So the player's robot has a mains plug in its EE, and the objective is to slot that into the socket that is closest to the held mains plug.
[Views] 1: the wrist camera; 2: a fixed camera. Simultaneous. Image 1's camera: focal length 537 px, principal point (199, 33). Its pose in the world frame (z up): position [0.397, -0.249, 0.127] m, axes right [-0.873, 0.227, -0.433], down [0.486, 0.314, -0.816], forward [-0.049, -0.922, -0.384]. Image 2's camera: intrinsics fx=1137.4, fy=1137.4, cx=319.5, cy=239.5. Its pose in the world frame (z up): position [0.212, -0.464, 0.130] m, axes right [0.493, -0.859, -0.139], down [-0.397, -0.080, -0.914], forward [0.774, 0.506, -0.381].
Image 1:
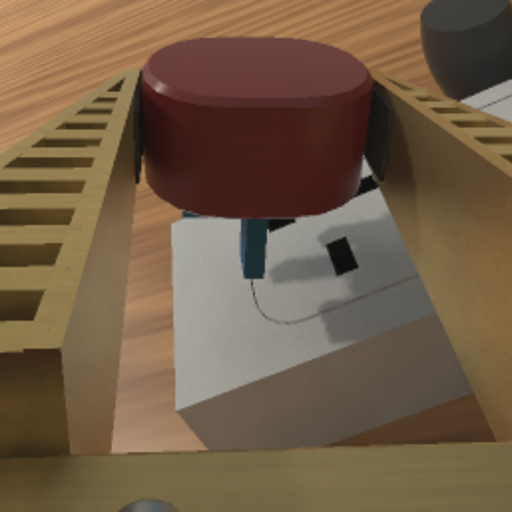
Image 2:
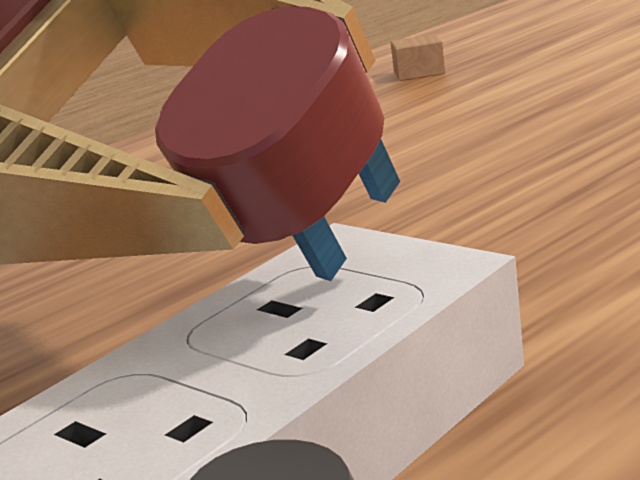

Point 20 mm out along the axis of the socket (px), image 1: (301, 170)
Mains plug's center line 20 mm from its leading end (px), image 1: (251, 161)
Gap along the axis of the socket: 13.7 mm
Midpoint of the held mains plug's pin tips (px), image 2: (325, 220)
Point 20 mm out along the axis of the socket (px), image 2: (291, 226)

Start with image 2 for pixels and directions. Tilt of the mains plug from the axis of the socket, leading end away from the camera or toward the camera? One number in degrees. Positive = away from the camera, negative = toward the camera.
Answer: +23

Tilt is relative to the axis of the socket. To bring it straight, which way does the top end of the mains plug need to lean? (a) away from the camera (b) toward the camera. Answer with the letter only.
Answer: a
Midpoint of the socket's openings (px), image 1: (331, 231)
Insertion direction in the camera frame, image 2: [0.14, 0.91, 0.38]

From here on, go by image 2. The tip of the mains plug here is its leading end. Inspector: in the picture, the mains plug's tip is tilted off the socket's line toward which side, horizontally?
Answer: Right
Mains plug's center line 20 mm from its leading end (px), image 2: (290, 156)

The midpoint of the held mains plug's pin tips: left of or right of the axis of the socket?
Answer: Right

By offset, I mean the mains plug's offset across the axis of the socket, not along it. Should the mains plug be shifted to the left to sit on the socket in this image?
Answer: Yes
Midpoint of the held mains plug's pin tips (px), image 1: (246, 241)
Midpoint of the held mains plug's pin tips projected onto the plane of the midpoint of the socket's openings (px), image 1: (270, 281)
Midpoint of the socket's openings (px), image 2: (306, 315)
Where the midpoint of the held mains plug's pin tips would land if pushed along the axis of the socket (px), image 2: (333, 277)

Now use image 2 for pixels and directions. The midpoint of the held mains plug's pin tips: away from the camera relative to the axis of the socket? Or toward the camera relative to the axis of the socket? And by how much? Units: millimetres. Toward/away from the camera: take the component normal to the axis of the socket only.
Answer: 17.0 mm away
